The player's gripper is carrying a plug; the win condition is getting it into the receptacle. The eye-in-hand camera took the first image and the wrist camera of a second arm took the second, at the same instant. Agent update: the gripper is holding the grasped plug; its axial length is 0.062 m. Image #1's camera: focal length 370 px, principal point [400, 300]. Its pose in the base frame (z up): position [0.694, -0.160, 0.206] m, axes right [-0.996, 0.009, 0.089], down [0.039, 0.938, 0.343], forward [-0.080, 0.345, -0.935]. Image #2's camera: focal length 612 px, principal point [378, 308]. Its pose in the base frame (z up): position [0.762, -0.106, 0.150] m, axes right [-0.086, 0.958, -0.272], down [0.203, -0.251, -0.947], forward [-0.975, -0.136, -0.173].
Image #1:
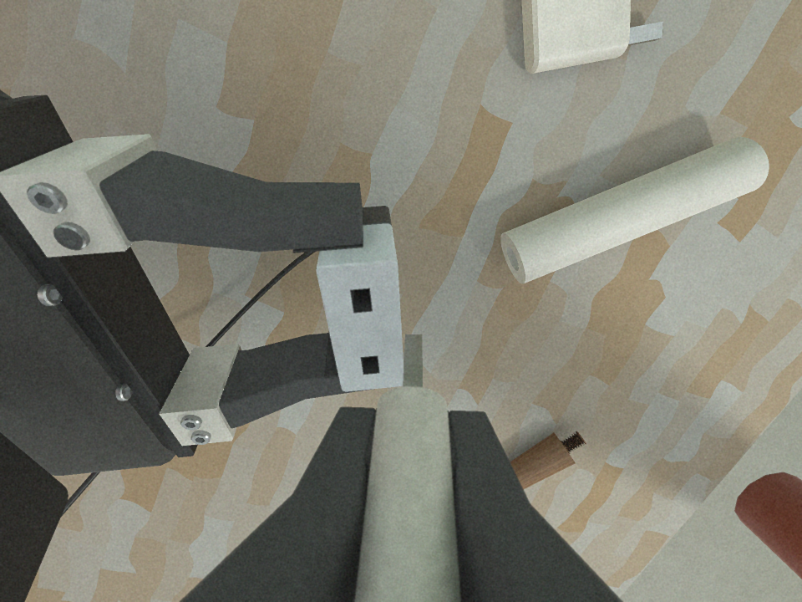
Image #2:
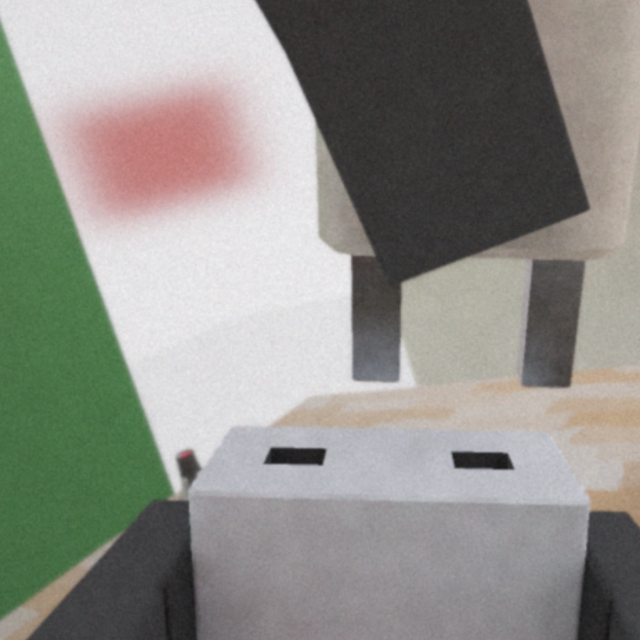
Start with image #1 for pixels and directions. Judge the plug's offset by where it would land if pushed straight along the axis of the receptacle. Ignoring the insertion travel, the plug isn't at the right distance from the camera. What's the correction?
Bring it closer to the camera.

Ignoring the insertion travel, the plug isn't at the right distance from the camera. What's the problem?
It's too far from the camera.

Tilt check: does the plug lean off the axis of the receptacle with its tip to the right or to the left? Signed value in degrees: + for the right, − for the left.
7.5

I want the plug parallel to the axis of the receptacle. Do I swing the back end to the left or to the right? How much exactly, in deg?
right, 7.5 deg

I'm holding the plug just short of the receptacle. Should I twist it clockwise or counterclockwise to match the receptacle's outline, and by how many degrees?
Counterclockwise, 2.3 degrees.

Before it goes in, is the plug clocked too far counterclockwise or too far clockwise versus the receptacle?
clockwise

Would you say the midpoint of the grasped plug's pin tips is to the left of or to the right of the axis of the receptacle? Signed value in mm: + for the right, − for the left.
11.0

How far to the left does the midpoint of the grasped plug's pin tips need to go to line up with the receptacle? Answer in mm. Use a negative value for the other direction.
11.0

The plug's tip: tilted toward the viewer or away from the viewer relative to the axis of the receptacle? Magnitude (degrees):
away, 0.4 deg
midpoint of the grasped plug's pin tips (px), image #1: [412, 374]
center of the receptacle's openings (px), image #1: [366, 335]
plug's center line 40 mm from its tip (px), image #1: [408, 551]
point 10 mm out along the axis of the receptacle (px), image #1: [366, 364]
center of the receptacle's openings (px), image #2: [388, 458]
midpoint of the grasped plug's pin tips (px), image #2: [459, 380]
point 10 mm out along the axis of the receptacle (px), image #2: [390, 377]
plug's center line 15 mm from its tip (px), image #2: [464, 271]
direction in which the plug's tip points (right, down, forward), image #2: [0.00, 0.94, 0.33]
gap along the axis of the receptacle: 6.2 mm
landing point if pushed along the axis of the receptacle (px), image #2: [457, 423]
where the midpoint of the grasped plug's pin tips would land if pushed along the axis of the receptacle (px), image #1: [410, 356]
